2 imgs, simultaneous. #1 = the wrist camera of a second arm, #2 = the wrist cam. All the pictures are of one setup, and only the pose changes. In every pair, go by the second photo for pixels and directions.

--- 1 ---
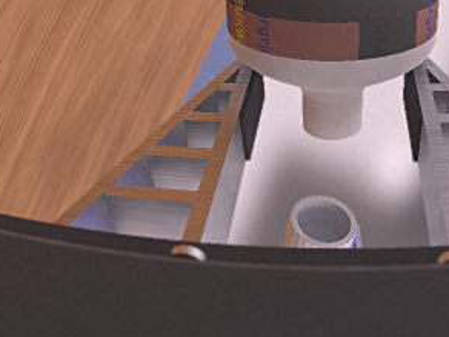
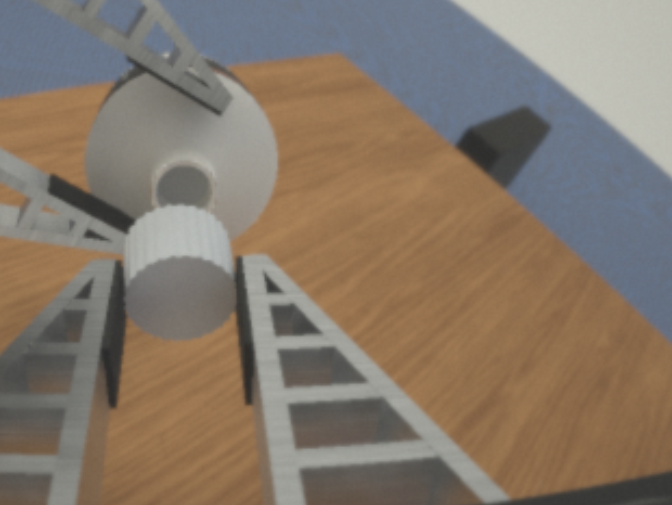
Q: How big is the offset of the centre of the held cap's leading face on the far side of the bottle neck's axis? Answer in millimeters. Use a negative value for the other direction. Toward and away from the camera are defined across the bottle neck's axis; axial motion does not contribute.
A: 1.3
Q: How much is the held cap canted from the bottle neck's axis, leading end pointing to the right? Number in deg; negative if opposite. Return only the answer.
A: -1
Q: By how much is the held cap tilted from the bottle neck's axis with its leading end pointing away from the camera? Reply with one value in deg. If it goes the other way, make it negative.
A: -17

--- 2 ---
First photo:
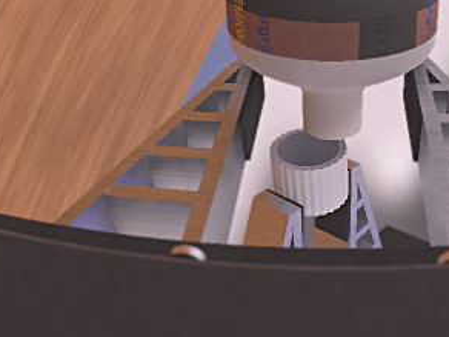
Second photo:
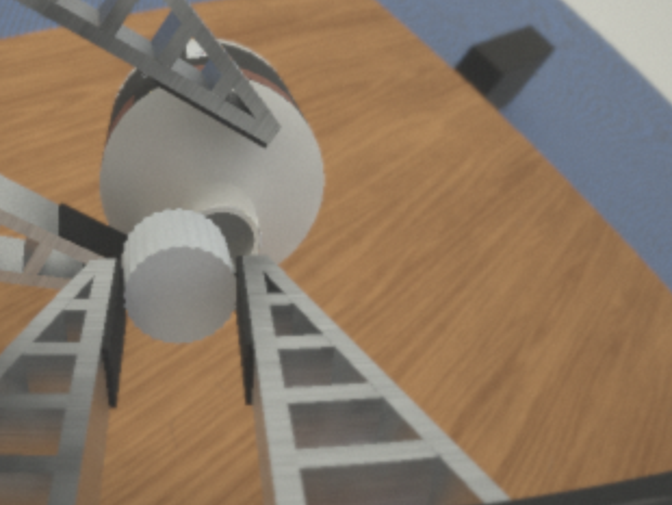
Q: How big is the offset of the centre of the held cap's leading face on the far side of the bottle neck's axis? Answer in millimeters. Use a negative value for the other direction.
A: 0.5
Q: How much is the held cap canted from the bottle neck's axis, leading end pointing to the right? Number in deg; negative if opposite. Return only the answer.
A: -3
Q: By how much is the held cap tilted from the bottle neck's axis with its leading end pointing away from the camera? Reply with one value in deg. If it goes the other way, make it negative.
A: 0

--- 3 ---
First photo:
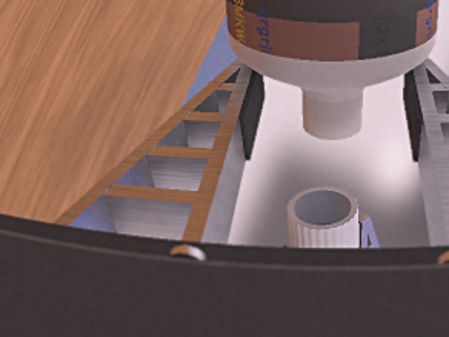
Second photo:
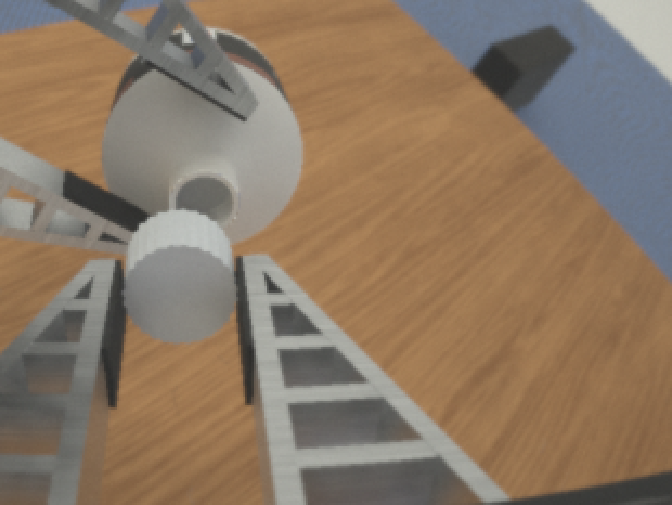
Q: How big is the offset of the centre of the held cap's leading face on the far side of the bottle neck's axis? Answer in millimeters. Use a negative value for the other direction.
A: -0.2
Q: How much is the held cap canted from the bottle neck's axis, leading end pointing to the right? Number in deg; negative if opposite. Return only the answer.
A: -1
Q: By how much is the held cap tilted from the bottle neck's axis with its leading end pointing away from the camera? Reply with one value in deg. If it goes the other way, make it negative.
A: 2
